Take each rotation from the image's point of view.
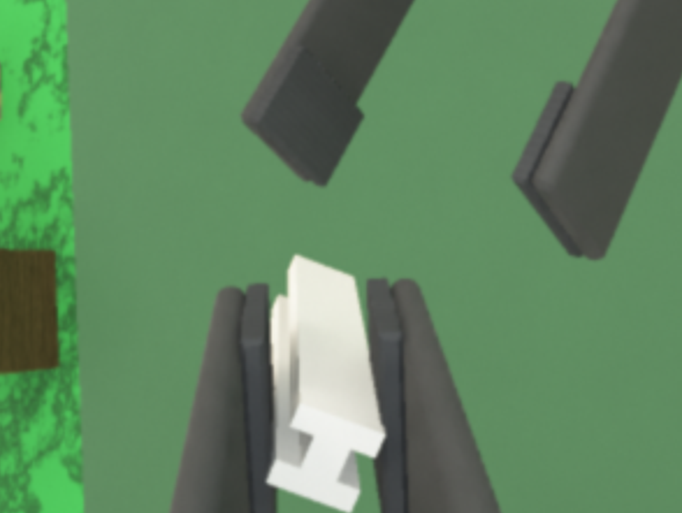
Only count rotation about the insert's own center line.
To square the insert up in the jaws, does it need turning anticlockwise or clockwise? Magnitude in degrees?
Anticlockwise, 25°
